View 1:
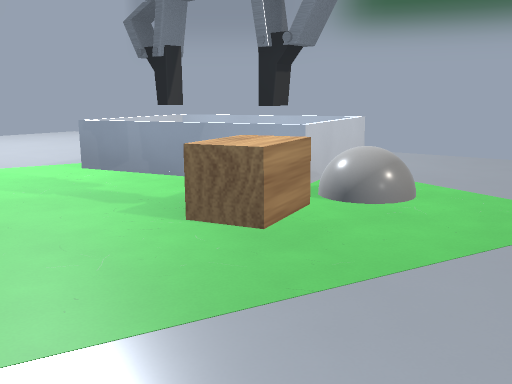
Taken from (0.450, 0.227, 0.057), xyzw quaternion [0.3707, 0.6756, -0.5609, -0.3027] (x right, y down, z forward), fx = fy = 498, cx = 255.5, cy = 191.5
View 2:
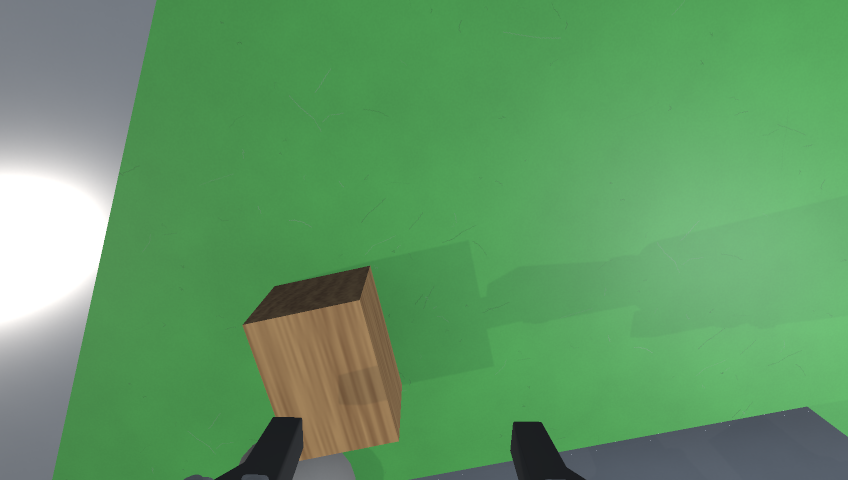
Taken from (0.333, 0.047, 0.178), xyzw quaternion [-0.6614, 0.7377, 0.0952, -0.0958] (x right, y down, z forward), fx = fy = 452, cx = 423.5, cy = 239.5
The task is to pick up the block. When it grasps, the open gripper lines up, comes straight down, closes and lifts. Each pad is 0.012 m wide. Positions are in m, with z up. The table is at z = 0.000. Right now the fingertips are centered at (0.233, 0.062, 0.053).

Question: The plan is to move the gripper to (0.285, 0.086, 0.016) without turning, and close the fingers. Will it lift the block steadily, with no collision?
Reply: No.
